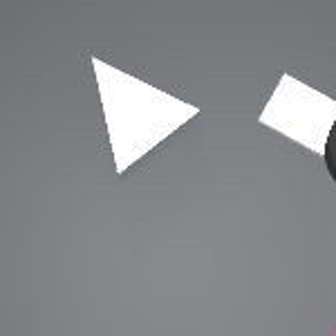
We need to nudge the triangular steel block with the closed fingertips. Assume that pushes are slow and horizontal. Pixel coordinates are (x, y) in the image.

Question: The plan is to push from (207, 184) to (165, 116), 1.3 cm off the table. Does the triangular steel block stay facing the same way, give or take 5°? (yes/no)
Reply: no
